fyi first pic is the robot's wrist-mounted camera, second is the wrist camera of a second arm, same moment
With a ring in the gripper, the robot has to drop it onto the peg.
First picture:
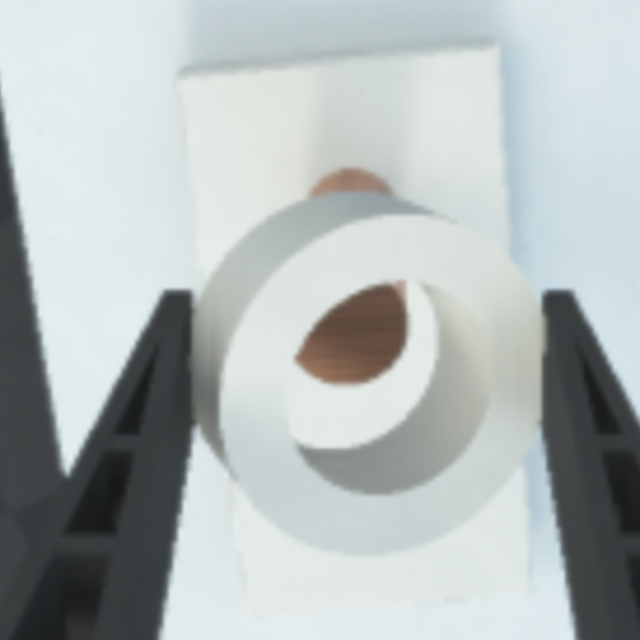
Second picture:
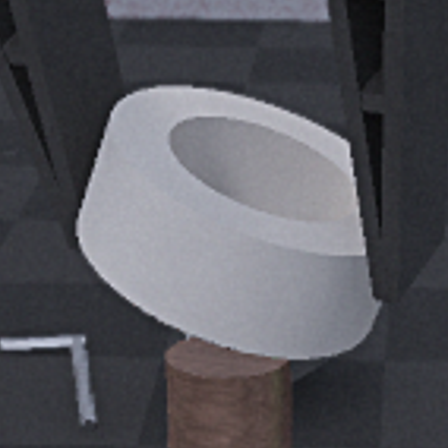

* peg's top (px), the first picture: (345, 326)
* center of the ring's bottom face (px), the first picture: (344, 352)
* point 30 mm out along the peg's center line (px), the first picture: (340, 425)
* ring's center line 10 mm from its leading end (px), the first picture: (379, 379)
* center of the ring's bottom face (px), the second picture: (226, 271)
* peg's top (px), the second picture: (228, 354)
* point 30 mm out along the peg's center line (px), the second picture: (220, 96)
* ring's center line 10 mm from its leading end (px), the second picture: (254, 195)
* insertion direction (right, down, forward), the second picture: [-0.02, 0.89, 0.46]
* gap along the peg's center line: 9.9 mm
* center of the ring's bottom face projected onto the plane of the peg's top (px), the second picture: (229, 353)
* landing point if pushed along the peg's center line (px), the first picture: (345, 323)
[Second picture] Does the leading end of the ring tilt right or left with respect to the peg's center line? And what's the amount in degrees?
left, 19°
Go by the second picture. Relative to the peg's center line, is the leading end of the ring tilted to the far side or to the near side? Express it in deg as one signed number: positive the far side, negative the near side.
10
